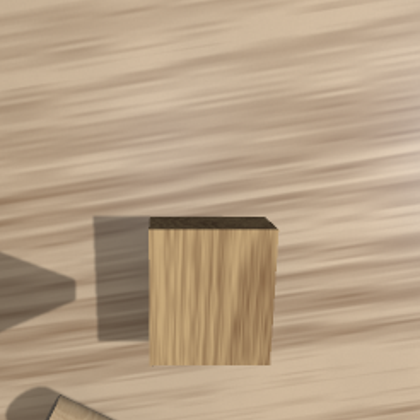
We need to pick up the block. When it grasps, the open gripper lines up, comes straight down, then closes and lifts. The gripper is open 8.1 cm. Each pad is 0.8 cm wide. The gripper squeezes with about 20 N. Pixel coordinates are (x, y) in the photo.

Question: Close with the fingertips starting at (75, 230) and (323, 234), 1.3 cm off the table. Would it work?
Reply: Yes.
